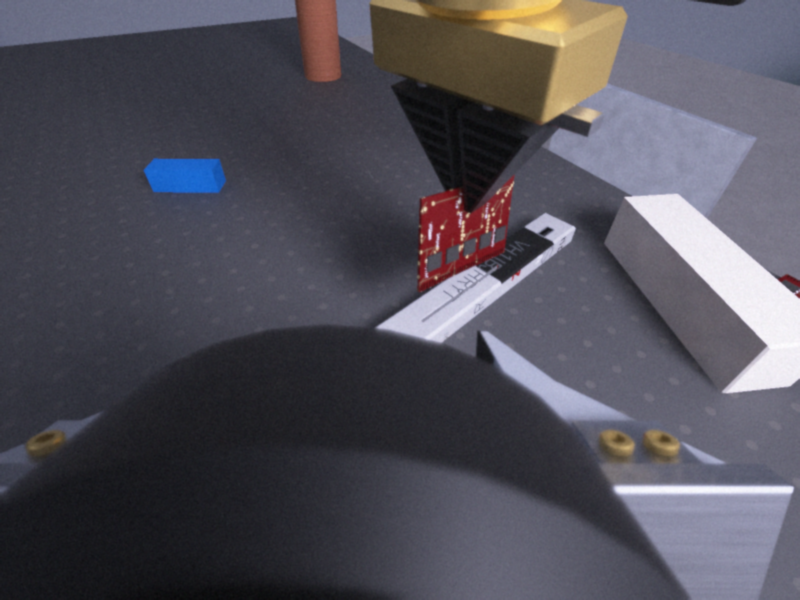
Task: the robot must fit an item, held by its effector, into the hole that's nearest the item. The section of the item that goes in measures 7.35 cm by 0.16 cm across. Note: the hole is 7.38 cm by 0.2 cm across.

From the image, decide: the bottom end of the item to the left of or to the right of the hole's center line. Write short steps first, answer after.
Bottom at (464, 270), hole at (463, 291)
Gap along the axis ≈ 28.1 mm
Pushed straight in, it lands at (459, 305)
Its miss has a component of 2.0 px to the left
Scale that way ≈ 1.65 px/mm
Offset = 2.0 / 1.65 = 1.2 mm
So: Left
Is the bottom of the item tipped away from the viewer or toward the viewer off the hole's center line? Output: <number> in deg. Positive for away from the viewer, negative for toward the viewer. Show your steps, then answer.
Bottom at (464, 270)
30 mm back along its center line: (469, 218)
If it were straight, that would be at (471, 225)
The difference has a component of 8.4 px away from the viewer
At about 1.1 px/mm, that's 8.4 / 1.1 = 7.6 mm
Its top leans asin(7.6 / 30) = 15° that way, so its bottom points toward the viewer
So: -15
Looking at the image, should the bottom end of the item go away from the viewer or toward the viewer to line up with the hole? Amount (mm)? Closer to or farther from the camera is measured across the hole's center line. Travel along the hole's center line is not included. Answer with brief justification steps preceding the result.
Bottom at (464, 270), hole at (463, 291)
Gap along the axis ≈ 28.1 mm
Pushed straight in, it lands at (459, 305)
Its miss has a component of 15.1 px toward the viewer
Scale that way ≈ 1.13 px/mm
Offset = 15.1 / 1.13 = 13.4 mm
So: 13.4 mm away
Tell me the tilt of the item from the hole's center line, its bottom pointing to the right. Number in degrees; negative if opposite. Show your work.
Bottom at (464, 270)
30 mm back along its center line: (469, 218)
If it were straight, that would be at (471, 225)
The difference has a component of 3.8 px to the left
At about 1.98 px/mm, that's 3.8 / 1.98 = 1.9 mm
Its top leans asin(1.9 / 30) = 4° that way, so its bottom points to the right
So: 4
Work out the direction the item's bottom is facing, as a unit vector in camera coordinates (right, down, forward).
[0.00, 0.87, 0.49]
